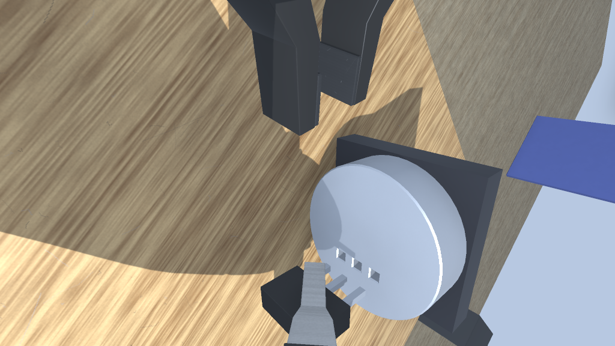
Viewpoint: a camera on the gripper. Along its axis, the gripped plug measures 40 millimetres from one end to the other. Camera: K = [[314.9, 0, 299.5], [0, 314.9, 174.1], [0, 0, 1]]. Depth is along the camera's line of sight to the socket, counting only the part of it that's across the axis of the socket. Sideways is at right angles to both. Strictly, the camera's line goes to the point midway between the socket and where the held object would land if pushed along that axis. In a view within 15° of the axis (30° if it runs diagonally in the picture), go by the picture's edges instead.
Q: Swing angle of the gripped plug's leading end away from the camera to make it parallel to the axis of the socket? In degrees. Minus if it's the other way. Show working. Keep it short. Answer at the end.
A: Leading end at (344,278)
30 mm back along its center line: (301,308)
If it were straight, that would be at (301,306)
The difference has a component of 1.3 px away from the camera
At about 1.03 px/mm, that's 1.3 / 1.03 = 1.3 mm
Its tail end leans asin(1.3 / 30) = 2° that way, so its leading end points toward the camera
Answer: 2
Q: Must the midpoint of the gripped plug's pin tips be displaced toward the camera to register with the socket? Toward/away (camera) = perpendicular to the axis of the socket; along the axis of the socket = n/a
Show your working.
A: Leading end at (344,278), socket at (356,265)
Gap along the axis ≈ 15.5 mm
Pushed straight in, it lands at (363,266)
Its miss has a component of 5.3 px toward the camera
Scale that way ≈ 1.15 px/mm
Offset = 5.3 / 1.15 = 4.6 mm
Answer: no
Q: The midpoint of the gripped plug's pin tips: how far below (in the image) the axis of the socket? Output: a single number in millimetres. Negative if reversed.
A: 2.4
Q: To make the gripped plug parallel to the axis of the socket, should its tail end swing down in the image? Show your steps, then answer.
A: Leading end at (344,278)
30 mm back along its center line: (301,308)
If it were straight, that would be at (301,306)
The difference has a component of 2.0 px down in the image
At about 2.28 px/mm, that's 2.0 / 2.28 = 0.9 mm
Its tail end leans asin(0.9 / 30) = 2° that way, so its leading end points up in the image
Answer: no
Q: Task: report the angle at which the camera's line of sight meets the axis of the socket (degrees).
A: 50°
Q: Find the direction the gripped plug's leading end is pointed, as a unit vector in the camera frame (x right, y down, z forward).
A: [0.76, -0.28, 0.58]
